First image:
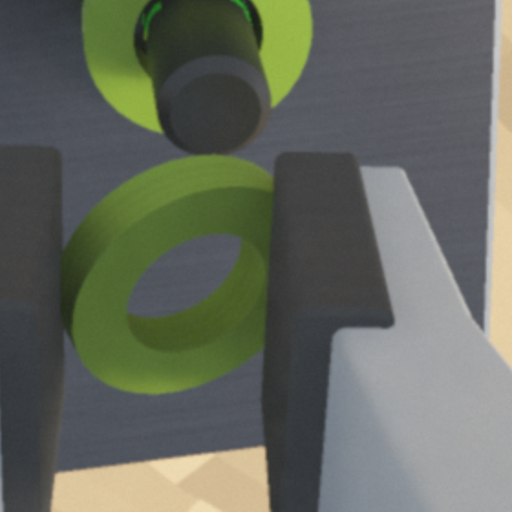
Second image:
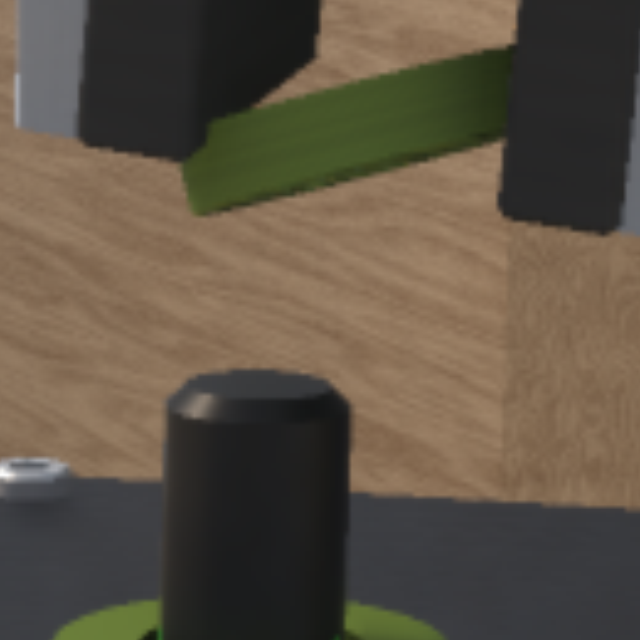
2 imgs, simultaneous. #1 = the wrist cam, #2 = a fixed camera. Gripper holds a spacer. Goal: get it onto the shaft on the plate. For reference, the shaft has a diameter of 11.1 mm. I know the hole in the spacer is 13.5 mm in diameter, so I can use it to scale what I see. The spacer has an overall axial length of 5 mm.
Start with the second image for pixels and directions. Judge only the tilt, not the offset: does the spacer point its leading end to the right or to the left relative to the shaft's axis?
right

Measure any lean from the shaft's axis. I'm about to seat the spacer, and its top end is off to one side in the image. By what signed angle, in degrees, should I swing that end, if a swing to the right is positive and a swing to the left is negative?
16°

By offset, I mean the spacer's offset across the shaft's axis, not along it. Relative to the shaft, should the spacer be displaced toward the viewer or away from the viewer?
Toward the viewer

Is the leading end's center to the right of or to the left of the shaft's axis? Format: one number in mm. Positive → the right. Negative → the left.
6.9

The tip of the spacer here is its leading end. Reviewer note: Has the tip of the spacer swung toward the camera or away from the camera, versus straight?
The tip has swung 11° toward the camera.

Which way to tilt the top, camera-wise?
Toward the camera.

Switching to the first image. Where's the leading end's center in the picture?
(174,260)

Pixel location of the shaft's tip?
(215,113)

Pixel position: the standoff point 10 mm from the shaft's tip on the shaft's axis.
(228,169)

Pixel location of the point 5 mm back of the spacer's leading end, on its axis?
(196,294)

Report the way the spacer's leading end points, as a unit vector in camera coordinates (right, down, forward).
[-0.40, -0.61, 0.68]

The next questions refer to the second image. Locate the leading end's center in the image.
(381,168)

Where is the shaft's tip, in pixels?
(259,384)

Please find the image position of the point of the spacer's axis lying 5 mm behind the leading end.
(360,89)

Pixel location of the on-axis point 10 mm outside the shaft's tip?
(263,217)

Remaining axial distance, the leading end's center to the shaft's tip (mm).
12.0 mm

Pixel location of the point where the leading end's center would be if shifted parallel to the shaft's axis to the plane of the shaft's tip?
(375,364)

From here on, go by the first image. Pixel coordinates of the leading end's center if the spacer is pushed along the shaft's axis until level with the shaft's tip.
(163,189)

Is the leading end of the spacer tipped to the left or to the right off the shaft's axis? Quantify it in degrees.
left, 17°

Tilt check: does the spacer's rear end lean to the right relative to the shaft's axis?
yes

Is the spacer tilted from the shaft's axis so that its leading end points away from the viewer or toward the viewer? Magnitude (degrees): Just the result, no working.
toward, 9°

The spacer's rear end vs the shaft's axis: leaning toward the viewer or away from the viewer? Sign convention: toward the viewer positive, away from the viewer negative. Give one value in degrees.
-9
